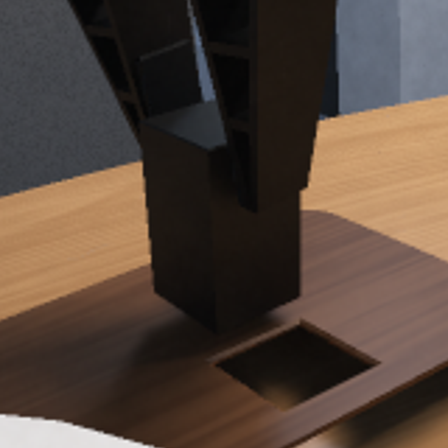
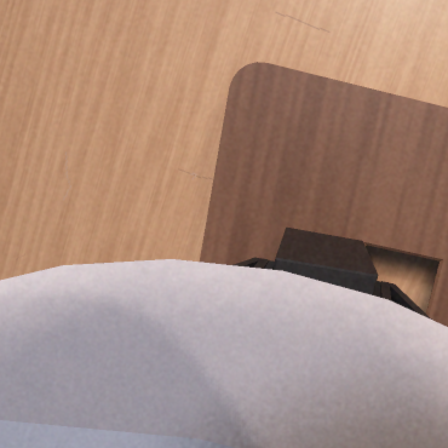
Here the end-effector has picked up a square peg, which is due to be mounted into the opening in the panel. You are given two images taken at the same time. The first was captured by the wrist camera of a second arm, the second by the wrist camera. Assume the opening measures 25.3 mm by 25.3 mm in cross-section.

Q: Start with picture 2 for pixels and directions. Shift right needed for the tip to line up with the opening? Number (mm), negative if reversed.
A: 25

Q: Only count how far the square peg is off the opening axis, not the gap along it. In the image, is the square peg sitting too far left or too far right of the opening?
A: Left

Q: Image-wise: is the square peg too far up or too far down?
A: Too far up

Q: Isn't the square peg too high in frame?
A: Yes

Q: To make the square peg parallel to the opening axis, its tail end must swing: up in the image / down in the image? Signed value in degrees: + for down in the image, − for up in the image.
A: -1

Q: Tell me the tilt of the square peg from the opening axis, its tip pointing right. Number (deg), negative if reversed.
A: -4

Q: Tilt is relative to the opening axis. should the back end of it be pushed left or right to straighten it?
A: left

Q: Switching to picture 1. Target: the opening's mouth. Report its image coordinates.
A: (292, 361)

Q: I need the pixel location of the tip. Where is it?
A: (226, 296)

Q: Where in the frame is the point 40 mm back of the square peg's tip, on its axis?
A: (219, 134)

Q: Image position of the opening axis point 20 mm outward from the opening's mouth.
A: (288, 277)

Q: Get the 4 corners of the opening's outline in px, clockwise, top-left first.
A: (210, 359), (299, 320), (376, 363), (284, 409)

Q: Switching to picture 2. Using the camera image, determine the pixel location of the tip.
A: (318, 270)

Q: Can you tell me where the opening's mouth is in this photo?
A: (394, 289)

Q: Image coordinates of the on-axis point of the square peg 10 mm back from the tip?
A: (318, 278)

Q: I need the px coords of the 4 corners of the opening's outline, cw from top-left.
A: (366, 245), (440, 261), (421, 332), (349, 317)

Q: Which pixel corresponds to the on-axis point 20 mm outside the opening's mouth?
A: (400, 307)

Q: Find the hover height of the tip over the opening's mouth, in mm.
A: 5 mm

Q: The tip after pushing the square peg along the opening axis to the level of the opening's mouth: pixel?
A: (319, 267)

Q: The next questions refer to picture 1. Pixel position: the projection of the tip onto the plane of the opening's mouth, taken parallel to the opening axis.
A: (228, 315)
